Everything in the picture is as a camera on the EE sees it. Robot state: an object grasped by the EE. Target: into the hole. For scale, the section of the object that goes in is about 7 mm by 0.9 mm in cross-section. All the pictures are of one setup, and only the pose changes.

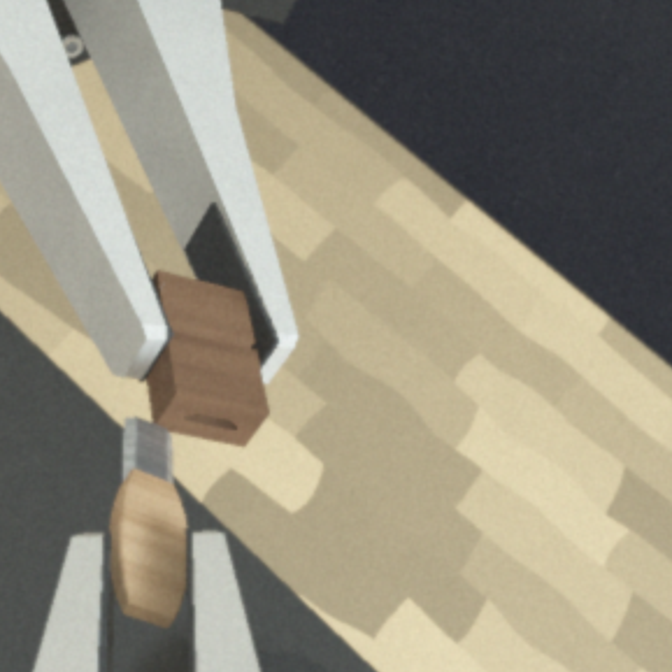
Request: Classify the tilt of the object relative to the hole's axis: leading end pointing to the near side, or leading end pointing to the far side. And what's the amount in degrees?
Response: 8° to the far side

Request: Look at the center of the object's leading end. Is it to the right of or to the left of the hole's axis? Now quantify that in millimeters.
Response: 8 mm left

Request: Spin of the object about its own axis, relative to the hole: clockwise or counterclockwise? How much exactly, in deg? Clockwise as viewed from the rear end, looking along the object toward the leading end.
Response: 5° clockwise

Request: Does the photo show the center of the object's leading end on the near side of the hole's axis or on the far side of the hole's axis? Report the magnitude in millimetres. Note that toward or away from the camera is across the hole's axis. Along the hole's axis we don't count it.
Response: 2 mm to the near side
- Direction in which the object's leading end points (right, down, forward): [-0.02, -0.72, 0.69]

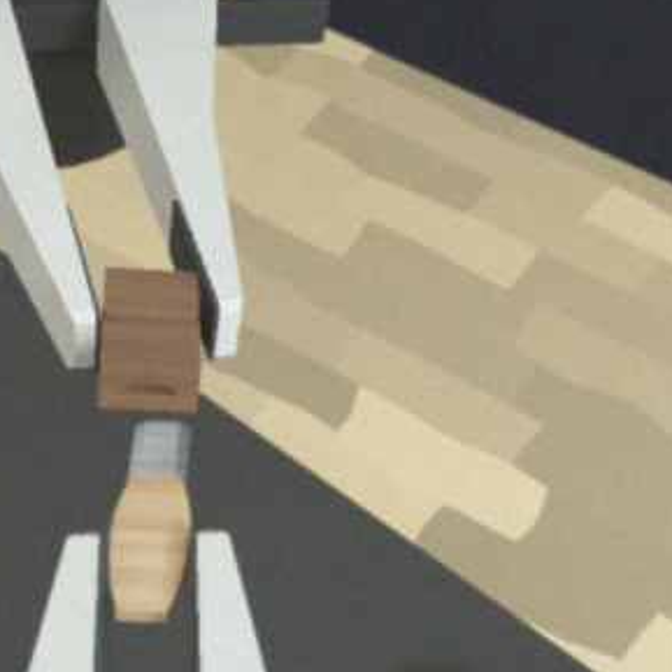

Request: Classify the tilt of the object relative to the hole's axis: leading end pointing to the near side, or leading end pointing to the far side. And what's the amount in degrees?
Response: 0°

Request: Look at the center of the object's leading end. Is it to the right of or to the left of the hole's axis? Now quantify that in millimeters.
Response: 2 mm right

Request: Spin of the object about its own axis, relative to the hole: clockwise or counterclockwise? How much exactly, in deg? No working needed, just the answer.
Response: 5° counterclockwise

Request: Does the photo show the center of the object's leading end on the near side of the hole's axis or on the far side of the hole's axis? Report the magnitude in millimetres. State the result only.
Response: 3 mm to the near side
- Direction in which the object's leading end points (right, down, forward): [0.06, -0.72, 0.69]

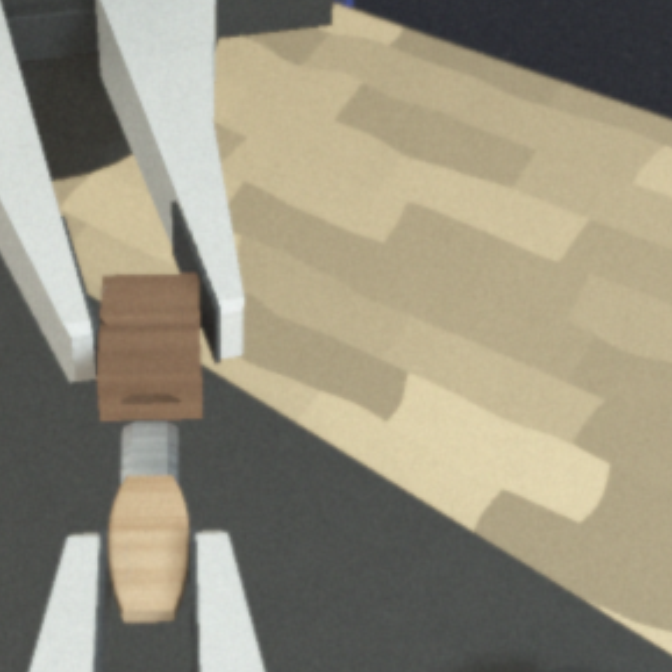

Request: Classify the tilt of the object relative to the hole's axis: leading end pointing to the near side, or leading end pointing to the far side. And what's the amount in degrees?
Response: 0°

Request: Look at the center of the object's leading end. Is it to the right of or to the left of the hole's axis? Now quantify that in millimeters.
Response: 0 mm

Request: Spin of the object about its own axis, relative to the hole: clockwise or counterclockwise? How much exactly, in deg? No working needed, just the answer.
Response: 0°

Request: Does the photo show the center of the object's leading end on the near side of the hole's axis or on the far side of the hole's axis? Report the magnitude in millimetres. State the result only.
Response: 0 mm
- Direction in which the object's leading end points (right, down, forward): [-0.02, -0.72, 0.69]

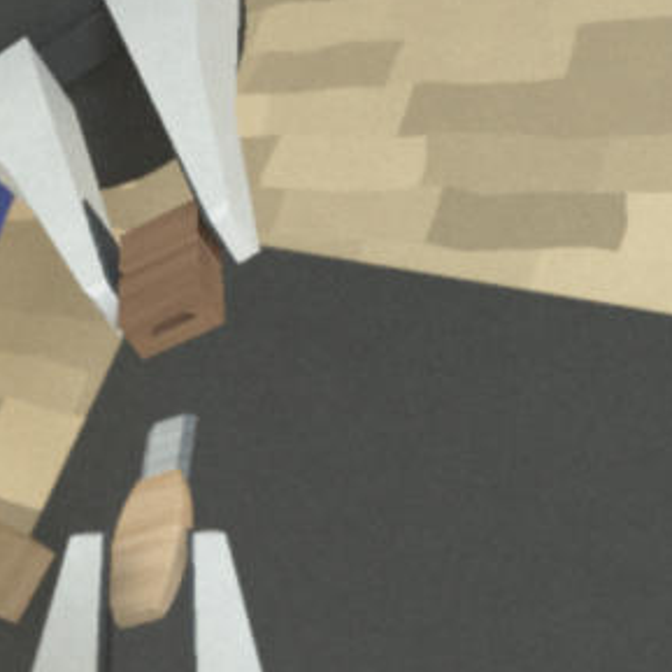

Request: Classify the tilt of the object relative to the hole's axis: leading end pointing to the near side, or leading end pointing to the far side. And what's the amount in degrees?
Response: 2° to the near side

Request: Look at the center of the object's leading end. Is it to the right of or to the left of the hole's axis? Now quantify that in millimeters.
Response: 0 mm

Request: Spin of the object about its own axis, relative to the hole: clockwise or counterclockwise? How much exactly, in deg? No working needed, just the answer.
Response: 0°

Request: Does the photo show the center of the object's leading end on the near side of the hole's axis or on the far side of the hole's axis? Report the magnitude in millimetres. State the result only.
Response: 3 mm to the near side
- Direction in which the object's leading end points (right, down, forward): [0.10, -0.74, 0.66]

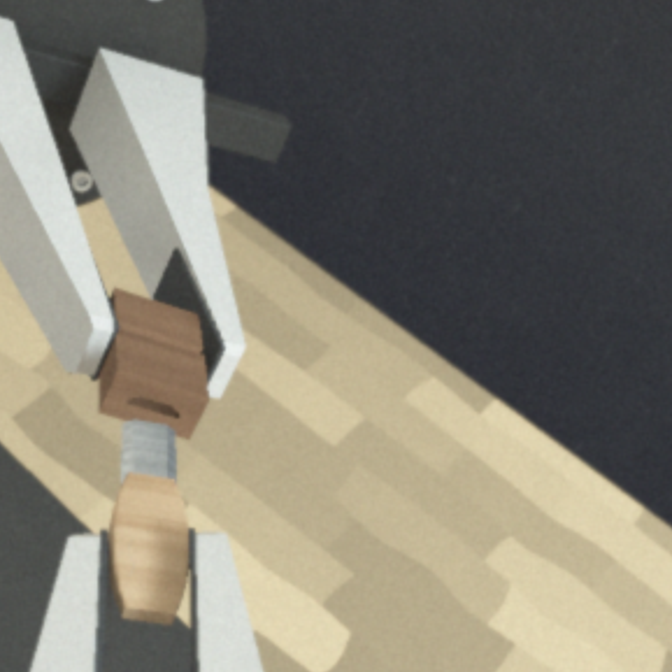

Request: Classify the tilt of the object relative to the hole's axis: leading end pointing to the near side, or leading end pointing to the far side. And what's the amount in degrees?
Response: 7° to the near side

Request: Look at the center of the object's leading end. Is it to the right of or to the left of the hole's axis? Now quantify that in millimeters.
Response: 1 mm left

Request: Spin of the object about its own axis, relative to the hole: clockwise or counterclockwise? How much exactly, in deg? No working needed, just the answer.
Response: 9° counterclockwise

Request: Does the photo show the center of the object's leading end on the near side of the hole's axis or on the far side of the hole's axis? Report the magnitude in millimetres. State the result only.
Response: 5 mm to the near side
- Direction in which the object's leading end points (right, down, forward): [-0.02, -0.72, 0.69]

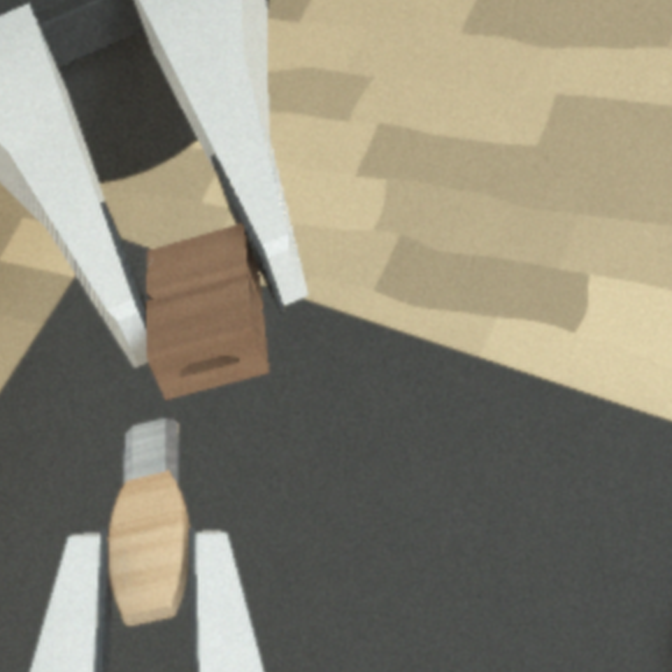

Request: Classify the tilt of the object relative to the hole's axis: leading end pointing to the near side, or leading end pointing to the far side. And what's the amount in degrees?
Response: 0°

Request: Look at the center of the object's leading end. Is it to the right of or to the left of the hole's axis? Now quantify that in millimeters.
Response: 7 mm left

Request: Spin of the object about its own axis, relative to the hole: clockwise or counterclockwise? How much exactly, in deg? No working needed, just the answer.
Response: 1° clockwise

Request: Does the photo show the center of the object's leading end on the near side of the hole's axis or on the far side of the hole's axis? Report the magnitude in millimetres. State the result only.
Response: 10 mm to the far side
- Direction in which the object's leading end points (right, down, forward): [-0.02, -0.72, 0.69]

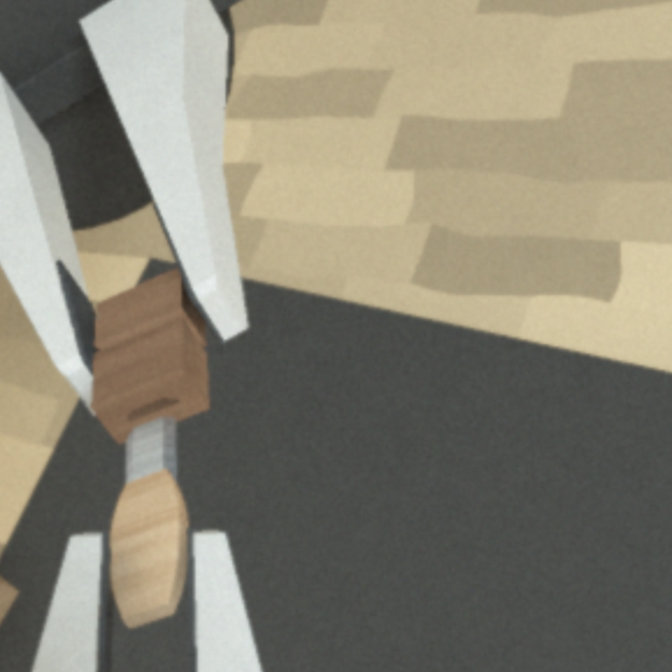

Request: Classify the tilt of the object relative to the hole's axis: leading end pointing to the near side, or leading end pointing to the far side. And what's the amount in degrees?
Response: 0°

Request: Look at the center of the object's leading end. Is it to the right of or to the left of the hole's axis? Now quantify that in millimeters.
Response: 0 mm

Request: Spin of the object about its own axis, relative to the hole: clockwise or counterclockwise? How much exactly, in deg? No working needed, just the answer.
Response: 0°

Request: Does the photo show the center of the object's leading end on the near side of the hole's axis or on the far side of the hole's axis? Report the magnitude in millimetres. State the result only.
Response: 0 mm
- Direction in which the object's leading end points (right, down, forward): [-0.02, -0.72, 0.69]

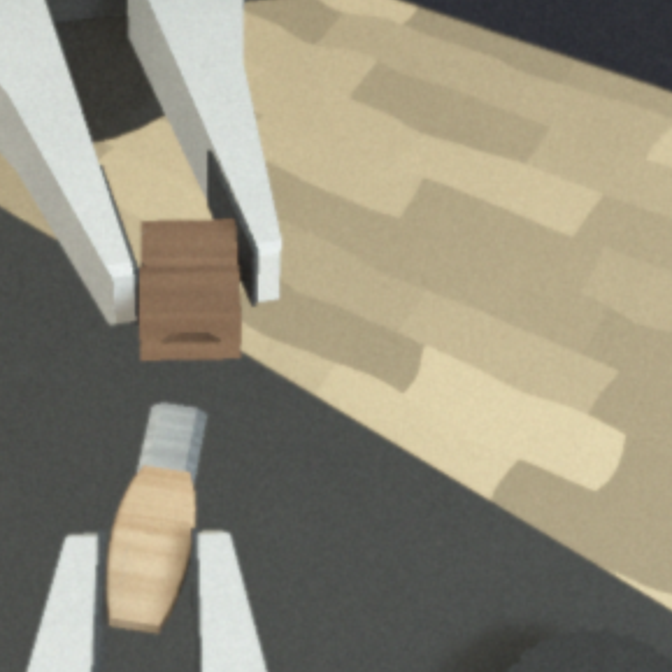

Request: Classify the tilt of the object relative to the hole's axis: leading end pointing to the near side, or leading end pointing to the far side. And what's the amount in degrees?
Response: 10° to the near side

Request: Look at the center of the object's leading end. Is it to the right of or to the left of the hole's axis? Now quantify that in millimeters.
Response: 2 mm left

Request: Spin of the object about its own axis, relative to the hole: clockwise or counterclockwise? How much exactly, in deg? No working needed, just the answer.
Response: 4° clockwise

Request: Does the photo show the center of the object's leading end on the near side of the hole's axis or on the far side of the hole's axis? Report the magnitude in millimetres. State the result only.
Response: 0 mm
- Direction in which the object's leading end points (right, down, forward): [0.15, -0.82, 0.55]
